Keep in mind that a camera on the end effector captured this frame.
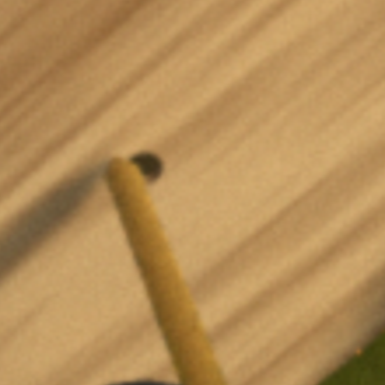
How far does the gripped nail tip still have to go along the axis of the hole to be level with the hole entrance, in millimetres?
0.2 mm
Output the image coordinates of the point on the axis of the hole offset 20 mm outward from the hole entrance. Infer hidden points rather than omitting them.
x=188, y=299
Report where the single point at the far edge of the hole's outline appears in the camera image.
x=149, y=184
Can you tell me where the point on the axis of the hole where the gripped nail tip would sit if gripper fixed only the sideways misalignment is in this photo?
x=144, y=170
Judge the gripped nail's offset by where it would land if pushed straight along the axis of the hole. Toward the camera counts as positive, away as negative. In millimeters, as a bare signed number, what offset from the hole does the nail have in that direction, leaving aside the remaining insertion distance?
2.0
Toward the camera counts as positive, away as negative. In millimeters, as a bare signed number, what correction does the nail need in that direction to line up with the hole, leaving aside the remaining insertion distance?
-2.0
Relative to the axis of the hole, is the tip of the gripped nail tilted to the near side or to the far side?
far side
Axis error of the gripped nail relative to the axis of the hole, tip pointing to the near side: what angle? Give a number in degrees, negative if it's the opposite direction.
-7
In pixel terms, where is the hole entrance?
x=143, y=169
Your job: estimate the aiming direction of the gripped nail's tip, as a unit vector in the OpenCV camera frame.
[-0.21, -0.45, 0.87]
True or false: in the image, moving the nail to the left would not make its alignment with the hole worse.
False
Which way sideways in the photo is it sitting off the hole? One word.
left
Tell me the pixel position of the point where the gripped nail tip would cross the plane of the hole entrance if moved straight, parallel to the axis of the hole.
x=115, y=156
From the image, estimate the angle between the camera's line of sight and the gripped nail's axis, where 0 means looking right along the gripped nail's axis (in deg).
23
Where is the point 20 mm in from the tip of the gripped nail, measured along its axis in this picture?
x=154, y=257
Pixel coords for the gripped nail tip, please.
x=115, y=157
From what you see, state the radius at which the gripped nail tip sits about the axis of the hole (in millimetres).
2.8
